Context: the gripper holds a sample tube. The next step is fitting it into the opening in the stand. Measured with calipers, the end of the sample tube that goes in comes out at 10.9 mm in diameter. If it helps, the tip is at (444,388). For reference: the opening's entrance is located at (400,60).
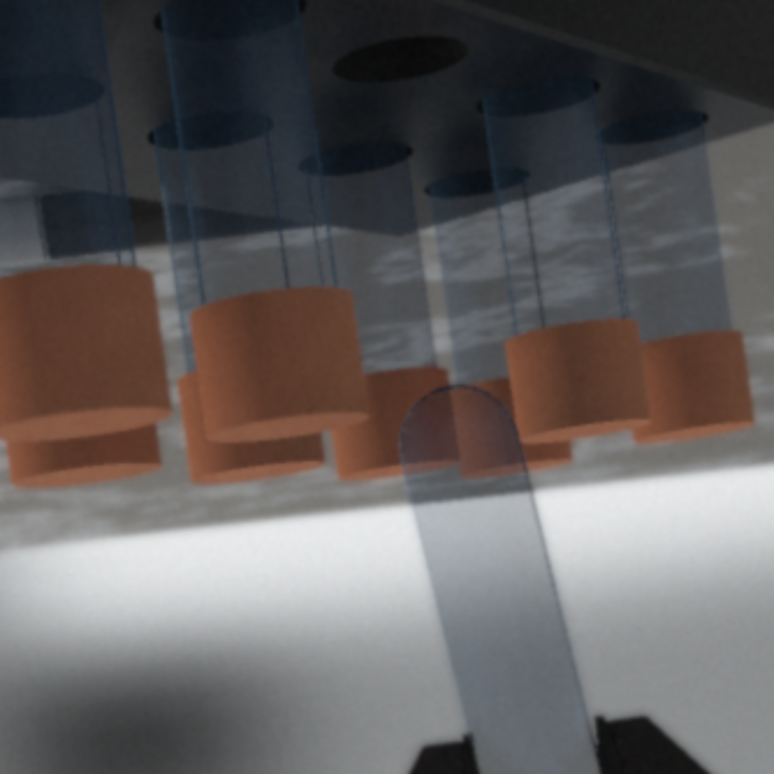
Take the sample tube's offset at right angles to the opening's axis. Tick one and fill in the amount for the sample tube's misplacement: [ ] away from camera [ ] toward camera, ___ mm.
Away from camera, 2.0 mm
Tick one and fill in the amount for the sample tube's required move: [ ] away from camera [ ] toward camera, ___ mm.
Toward camera, 2.0 mm
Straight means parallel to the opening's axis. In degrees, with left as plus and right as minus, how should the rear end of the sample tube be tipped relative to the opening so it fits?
+6°
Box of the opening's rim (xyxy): [332, 36, 469, 82]
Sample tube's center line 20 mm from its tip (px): (498,603)
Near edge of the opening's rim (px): (397,38)
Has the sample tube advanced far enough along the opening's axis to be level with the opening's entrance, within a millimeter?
No
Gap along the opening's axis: 29.2 mm
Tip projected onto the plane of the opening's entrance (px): (400,66)
